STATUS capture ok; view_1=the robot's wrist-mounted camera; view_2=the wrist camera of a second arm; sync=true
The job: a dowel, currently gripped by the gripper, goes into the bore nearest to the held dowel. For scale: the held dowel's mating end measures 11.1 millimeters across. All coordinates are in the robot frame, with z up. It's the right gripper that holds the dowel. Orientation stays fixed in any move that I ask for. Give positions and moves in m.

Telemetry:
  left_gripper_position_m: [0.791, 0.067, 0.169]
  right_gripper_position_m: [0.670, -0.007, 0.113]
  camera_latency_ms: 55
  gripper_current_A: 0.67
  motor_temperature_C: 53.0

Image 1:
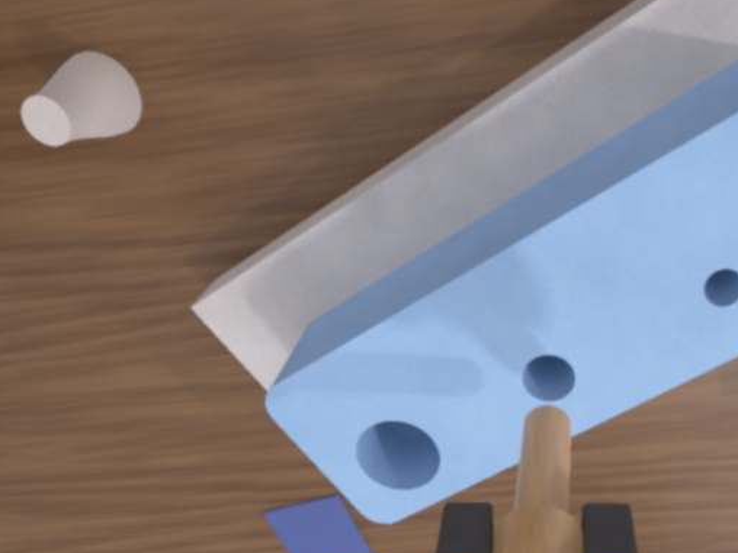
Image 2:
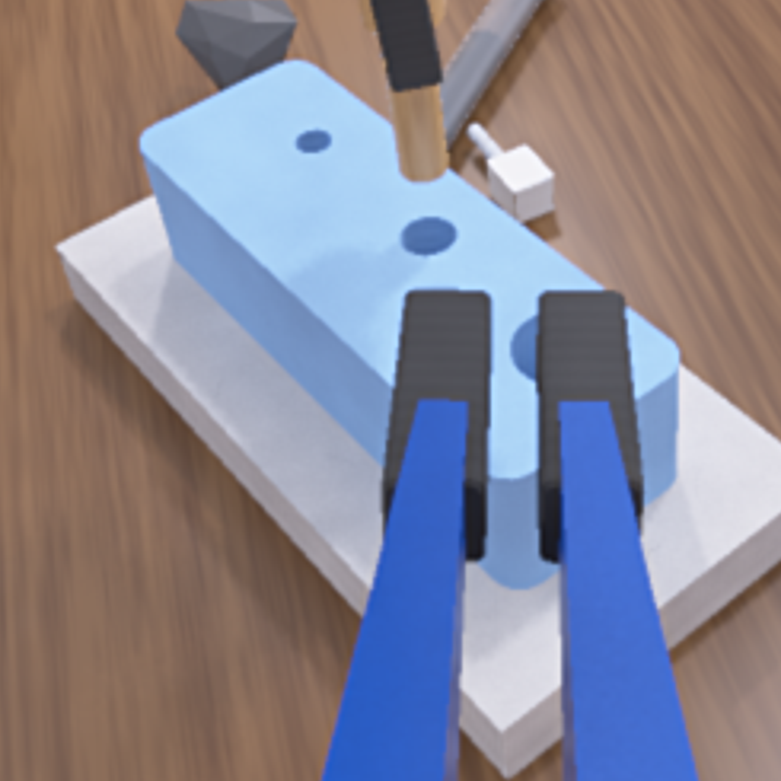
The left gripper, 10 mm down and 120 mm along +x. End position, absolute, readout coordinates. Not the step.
[0.911, 0.067, 0.159]

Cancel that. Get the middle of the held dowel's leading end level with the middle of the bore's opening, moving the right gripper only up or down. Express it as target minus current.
[0.000, 0.000, -0.020]
